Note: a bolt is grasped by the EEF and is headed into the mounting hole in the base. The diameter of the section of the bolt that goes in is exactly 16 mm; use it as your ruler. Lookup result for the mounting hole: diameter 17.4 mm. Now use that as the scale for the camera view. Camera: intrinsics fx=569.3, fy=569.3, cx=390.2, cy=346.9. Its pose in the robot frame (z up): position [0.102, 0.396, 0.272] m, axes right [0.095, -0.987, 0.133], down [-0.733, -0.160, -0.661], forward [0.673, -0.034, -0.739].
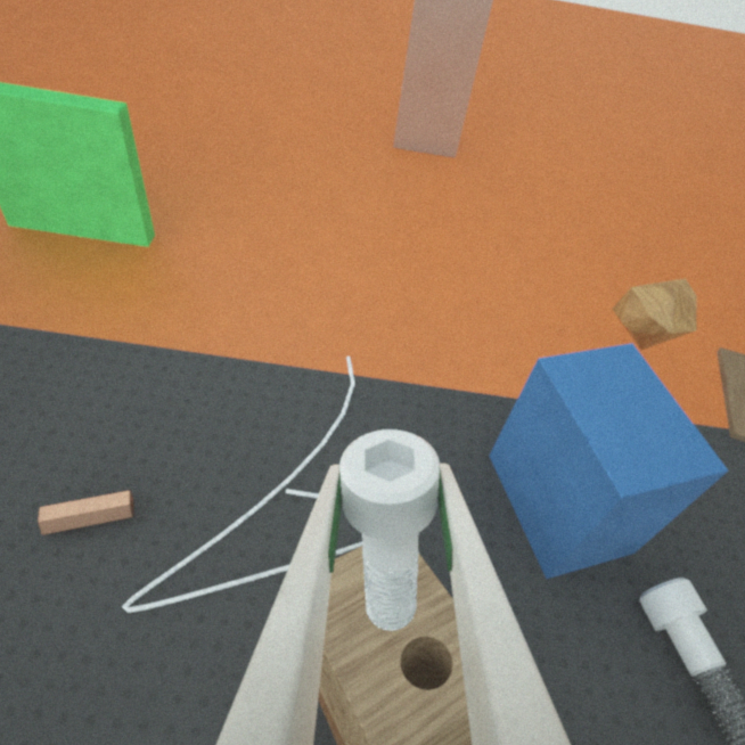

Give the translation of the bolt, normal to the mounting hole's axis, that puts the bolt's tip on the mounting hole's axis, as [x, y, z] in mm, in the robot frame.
[-3.3, -11.7, 2.6]
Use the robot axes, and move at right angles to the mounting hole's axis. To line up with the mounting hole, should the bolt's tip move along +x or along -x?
-x
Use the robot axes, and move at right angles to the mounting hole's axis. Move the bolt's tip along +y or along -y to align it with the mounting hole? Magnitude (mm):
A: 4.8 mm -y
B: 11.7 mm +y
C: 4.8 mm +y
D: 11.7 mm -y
D
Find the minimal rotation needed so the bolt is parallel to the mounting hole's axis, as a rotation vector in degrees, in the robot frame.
[0, 0, 0]
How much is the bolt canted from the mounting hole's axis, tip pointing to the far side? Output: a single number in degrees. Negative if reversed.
0
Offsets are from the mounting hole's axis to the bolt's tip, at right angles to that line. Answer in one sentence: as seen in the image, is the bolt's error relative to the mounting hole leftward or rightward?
Its error is leftward.
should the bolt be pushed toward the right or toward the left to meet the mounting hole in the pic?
toward the right
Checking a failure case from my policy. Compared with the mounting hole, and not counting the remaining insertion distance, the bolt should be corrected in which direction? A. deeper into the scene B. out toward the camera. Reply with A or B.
B
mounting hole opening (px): (426, 662)
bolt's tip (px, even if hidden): (391, 607)
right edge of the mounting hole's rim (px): (452, 663)
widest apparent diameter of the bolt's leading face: 46 px
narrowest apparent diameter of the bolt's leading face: 43 px
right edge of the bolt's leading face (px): (414, 608)
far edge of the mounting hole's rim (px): (426, 636)
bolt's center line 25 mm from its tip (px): (390, 558)
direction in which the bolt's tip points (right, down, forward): [0.01, 0.82, 0.57]
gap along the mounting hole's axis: 25.0 mm
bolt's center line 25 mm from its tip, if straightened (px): (390, 558)
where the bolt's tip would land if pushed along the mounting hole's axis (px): (391, 648)
